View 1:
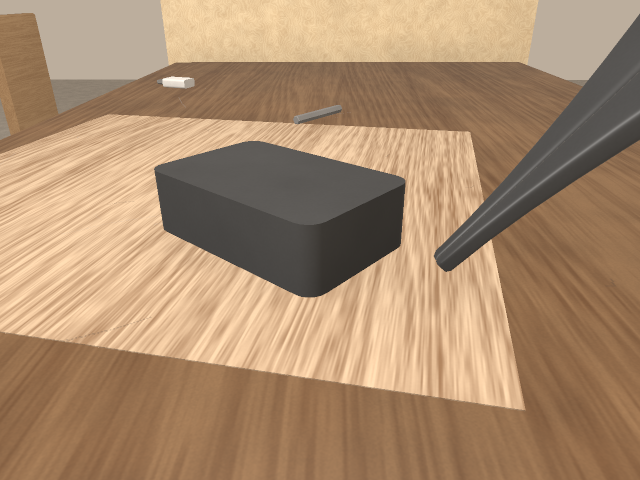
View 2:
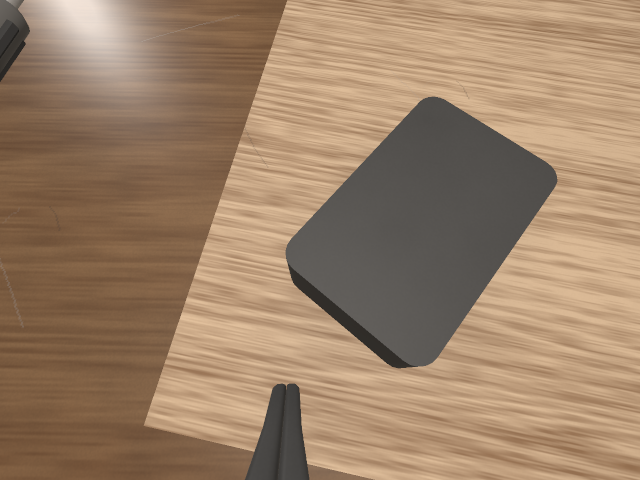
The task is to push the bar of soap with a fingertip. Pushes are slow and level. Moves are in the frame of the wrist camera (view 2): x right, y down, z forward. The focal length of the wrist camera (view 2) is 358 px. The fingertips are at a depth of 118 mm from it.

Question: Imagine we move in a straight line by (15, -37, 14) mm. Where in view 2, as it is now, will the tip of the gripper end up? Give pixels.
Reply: (330, 272)

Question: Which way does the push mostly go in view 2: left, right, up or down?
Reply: up

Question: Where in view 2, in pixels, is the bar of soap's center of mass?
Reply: (417, 227)

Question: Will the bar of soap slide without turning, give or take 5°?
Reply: No
